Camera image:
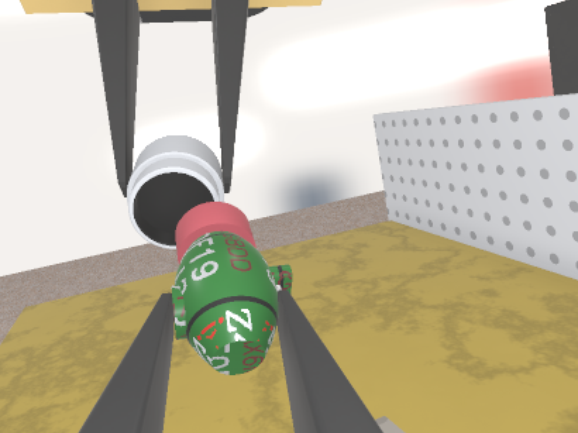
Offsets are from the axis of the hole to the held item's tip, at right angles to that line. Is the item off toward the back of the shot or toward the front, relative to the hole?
Toward the back
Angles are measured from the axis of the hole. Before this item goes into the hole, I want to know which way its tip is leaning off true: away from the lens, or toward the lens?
Toward the lens
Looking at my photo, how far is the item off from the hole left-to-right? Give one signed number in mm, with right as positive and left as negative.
+10.2 mm
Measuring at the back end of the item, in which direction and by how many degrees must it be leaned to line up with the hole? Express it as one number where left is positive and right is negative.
+7°
